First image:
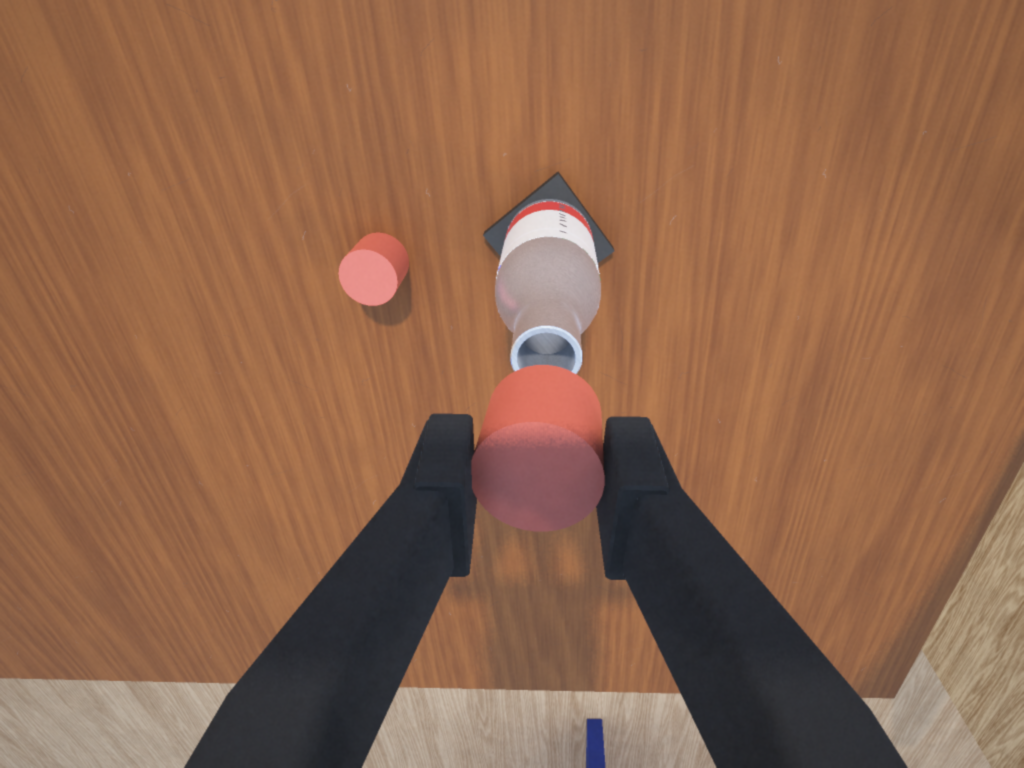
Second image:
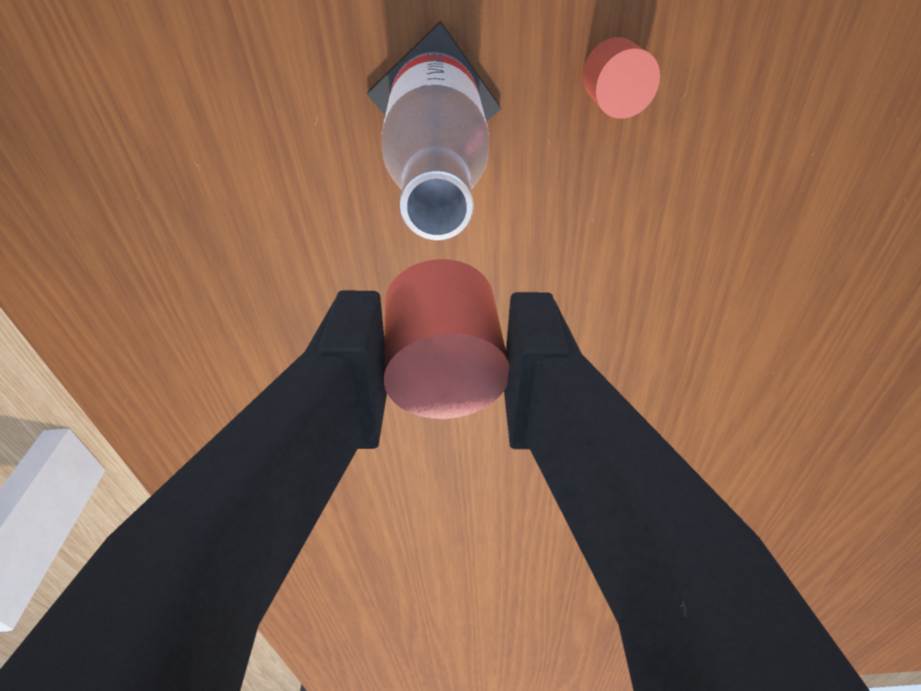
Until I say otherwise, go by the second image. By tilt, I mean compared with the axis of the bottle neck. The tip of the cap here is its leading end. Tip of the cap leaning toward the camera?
Yes

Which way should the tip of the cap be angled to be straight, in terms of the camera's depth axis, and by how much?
Away from the camera, 4°

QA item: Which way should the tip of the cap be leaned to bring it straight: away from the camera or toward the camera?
The tip should be leaned 4° away from the camera.

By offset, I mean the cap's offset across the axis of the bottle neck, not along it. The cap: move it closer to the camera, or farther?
Closer

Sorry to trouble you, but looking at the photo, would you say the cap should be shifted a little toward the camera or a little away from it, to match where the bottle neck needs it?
toward

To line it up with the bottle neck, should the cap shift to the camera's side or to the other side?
the camera's side

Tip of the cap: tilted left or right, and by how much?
Left by 3°
